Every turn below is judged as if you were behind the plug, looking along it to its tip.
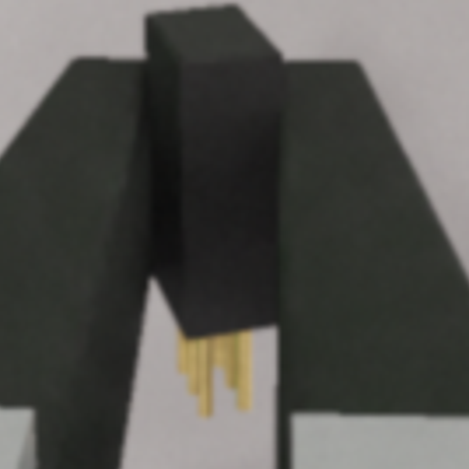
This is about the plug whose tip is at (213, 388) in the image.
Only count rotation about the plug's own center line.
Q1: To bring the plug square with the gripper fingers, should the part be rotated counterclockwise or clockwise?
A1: clockwise
